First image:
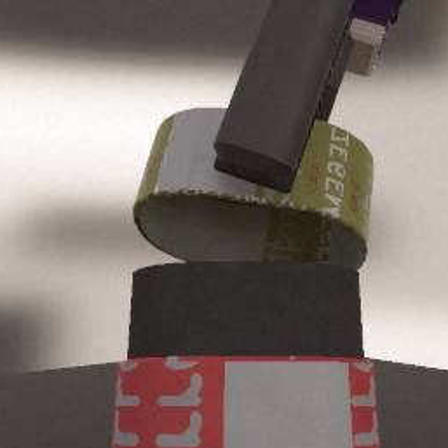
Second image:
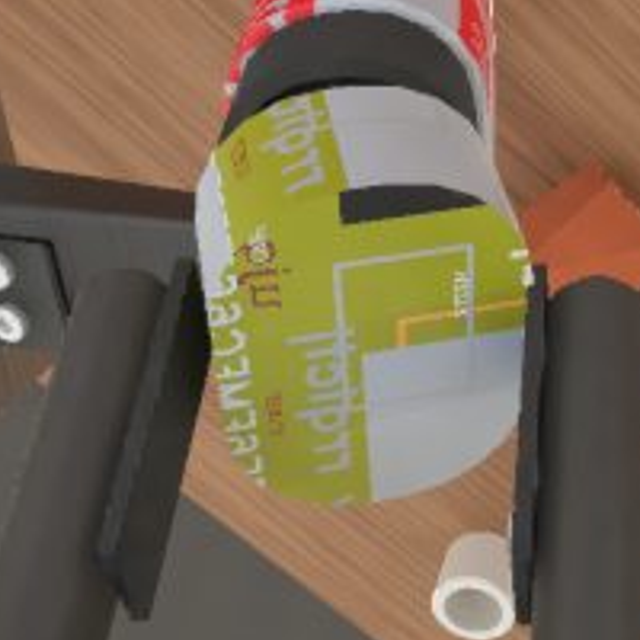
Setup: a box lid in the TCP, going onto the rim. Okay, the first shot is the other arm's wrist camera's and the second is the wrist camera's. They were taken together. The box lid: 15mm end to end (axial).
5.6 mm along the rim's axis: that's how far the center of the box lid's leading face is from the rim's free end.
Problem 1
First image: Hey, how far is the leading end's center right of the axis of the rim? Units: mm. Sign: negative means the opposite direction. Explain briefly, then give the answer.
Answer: Leading end at (247, 240), rim at (245, 277)
Gap along the axis ≈ 5.6 mm
Pushed straight on, it lands at (247, 277)
Its miss has a component of 1.9 px right
Scale that way ≈ 6.67 px/mm
Offset = 1.9 / 6.67 = 0.3 mm
Final answer: 0.3
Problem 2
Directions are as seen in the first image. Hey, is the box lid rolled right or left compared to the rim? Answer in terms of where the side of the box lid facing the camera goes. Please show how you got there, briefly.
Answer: Across its leading end, its midline runs from (134, 224) to (366, 257)
Matched to the rim, that would run from (132, 221) to (365, 261)
So it's rolled about 4° left
Final answer: left
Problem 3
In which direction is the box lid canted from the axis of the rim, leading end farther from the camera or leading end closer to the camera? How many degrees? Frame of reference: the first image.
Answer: 12° closer
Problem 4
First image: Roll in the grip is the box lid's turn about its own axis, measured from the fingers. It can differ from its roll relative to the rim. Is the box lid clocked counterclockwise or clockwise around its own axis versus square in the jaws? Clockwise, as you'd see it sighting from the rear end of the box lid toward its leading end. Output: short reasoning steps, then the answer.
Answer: Across its leading end, its midline runs from (134, 224) to (366, 257)
Square in the fingers, that would run from (133, 222) to (366, 259)
So it's rolled about 2° clockwise
Final answer: clockwise
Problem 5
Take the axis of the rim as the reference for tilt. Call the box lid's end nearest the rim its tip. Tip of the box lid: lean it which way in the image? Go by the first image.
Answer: Right
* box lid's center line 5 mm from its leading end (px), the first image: (253, 212)
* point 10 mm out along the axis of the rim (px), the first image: (245, 212)
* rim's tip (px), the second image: (355, 218)
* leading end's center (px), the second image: (351, 250)
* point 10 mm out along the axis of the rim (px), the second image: (347, 271)
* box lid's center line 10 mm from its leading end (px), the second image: (370, 319)
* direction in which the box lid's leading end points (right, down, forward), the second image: [-0.31, -0.58, 0.75]
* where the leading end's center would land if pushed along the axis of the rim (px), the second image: (356, 221)
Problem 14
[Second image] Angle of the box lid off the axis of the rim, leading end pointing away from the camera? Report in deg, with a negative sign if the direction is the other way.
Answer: -7
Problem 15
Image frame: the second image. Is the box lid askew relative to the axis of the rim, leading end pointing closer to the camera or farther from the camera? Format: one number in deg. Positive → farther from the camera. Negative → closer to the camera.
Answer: -7
